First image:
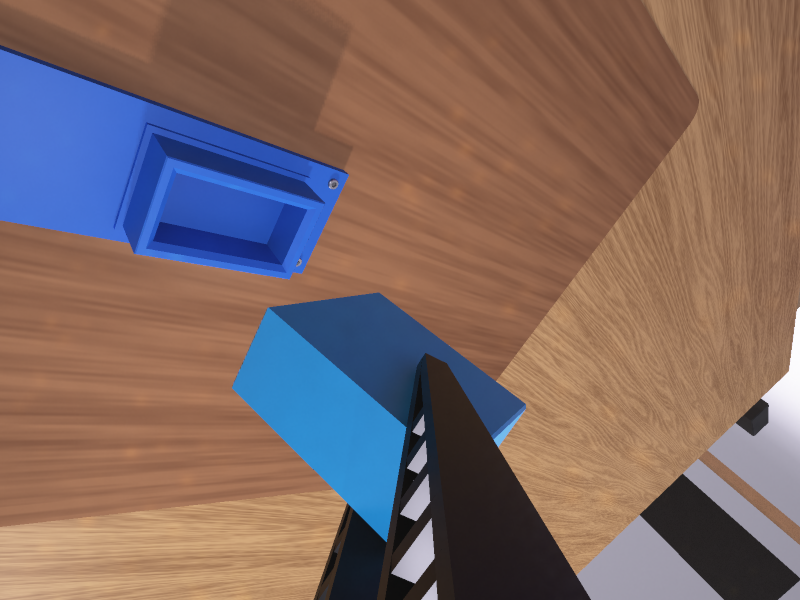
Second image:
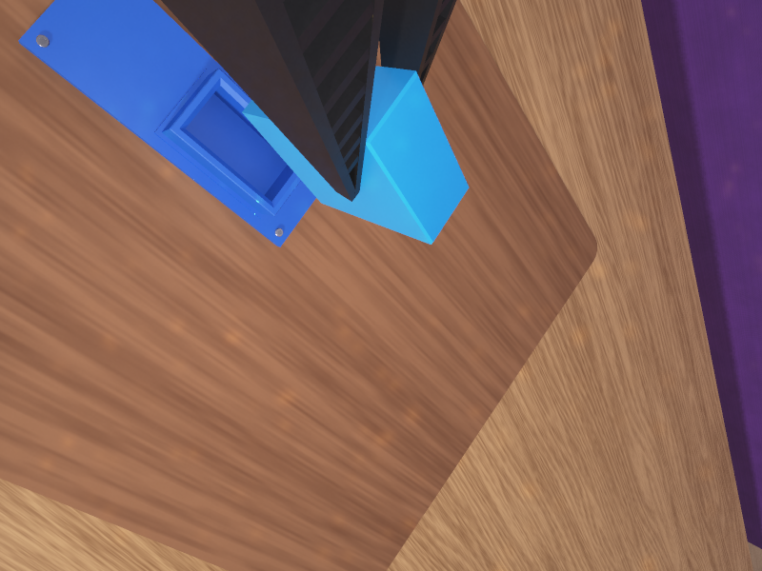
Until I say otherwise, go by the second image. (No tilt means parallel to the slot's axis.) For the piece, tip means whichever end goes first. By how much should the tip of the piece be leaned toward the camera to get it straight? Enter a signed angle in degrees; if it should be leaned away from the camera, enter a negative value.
-13°
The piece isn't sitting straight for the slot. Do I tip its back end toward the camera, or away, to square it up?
Toward
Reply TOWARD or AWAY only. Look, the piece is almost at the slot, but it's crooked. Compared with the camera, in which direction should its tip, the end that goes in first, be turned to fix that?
AWAY
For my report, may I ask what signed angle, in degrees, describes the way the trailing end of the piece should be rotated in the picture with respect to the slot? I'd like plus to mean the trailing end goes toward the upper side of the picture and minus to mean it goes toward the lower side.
+15°
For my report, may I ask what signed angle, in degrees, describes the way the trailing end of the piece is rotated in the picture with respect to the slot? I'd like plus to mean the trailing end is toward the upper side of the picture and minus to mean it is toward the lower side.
-15°
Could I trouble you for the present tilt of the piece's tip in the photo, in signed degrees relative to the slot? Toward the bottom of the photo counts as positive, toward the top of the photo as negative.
-15°
